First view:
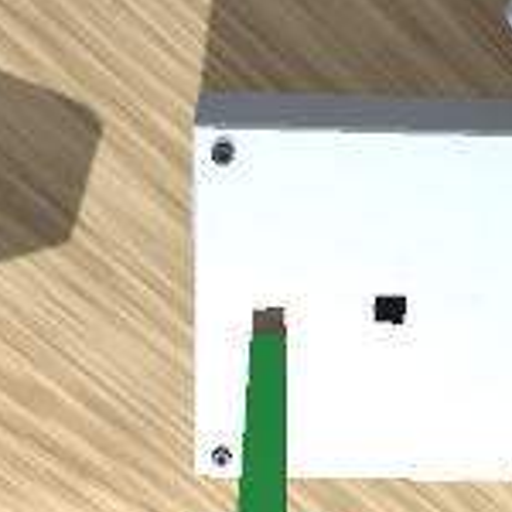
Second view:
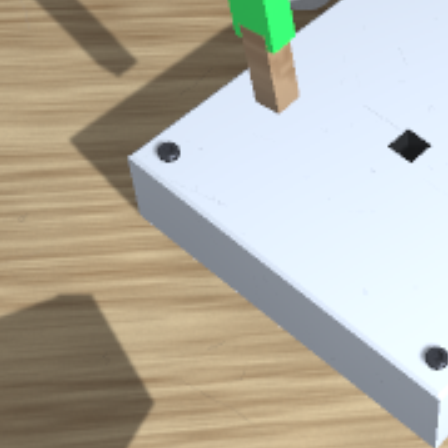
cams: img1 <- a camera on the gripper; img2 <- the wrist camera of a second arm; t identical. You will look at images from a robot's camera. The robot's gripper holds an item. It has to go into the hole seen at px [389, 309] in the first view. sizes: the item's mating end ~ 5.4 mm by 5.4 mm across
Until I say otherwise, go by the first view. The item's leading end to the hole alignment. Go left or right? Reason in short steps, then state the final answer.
Leading end at (270, 321), hole at (389, 309)
Gap along the axis ≈ 24.8 mm
Pushed straight in, it lands at (271, 257)
Its miss has a component of 114.0 px left
Scale that way ≈ 5.16 px/mm
Offset = 114.0 / 5.16 = 22.1 mm
=> right

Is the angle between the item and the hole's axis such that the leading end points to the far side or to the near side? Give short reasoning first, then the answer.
If it were straight, the item would be seen about 30° from end-on
It's seen about 23° from end-on
Its tail end leans 30 - 23 = 7° to the near side, so its leading end points to the far side
=> far side

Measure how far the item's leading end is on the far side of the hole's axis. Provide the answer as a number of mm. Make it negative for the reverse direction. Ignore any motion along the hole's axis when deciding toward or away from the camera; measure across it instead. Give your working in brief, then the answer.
The first view: leading end at (270, 321), hole at (389, 309)
The second view: leading end at (277, 99), hole at (409, 145)
Let g be the gap along the axis, d the offset away from the first view's camera, and s the offset to the right in the first view
s ≈ -22.1 mm
In the first view it looks -1.4 mm out along the axis: 0.49 g + 0.87 d + 0.09 s = -1.4
In the second view it looks 6.9 mm out along the axis: 0.63 g - 0.42 d + 0.65 s = 6.9
Solving: g = 24.9 mm, d = -13.3 mm
=> -13.3
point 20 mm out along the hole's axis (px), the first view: (399, 363)
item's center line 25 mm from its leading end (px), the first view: (267, 387)
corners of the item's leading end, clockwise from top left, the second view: (255, 102), (276, 84), (299, 97), (279, 115)
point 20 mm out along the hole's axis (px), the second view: (412, 77)
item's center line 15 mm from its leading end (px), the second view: (265, 35)
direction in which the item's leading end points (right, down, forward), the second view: [-0.01, 0.63, 0.78]
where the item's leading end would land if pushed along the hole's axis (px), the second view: (284, 185)

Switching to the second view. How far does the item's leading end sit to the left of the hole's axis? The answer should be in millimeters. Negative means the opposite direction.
24.0
